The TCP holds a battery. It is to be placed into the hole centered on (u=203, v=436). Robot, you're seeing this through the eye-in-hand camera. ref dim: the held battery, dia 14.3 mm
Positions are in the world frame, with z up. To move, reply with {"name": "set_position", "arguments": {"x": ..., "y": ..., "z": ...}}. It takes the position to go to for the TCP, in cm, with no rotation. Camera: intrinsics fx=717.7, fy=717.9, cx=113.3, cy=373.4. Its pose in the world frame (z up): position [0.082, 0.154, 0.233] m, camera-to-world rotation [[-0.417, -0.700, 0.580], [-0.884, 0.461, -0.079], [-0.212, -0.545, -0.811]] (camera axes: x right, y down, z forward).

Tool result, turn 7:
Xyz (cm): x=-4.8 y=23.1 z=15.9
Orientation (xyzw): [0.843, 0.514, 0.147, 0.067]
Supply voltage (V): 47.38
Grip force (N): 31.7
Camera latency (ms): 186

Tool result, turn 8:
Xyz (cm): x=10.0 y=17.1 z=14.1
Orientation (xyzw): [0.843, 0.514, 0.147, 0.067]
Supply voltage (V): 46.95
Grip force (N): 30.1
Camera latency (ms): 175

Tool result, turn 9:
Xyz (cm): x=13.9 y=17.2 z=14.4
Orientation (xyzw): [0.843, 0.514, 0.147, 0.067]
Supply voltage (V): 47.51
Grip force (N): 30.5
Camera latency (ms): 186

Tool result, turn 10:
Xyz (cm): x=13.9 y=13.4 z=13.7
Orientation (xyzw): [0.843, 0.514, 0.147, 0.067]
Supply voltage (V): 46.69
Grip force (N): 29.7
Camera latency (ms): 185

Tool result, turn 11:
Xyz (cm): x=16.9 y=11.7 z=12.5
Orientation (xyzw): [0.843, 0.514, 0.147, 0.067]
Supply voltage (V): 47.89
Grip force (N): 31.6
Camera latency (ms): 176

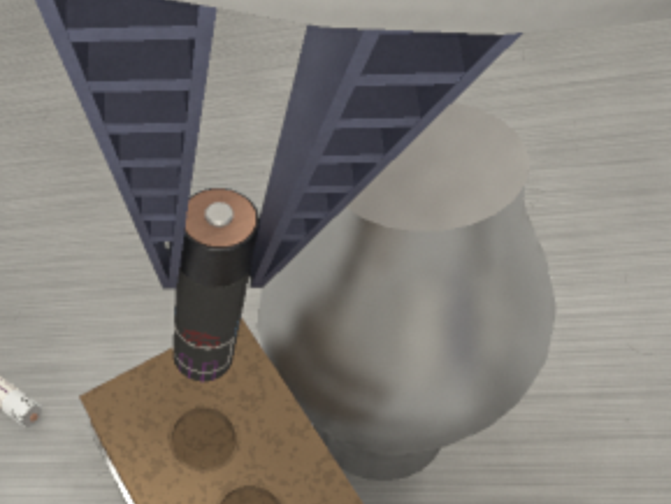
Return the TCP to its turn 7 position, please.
{"name": "set_position", "arguments": {"x": -4.8, "y": 23.1, "z": 15.9}}
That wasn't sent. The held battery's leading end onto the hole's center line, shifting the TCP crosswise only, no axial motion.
{"name": "set_position", "arguments": {"x": 15.4, "y": 12.5, "z": 12.1}}
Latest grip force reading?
31.6 N
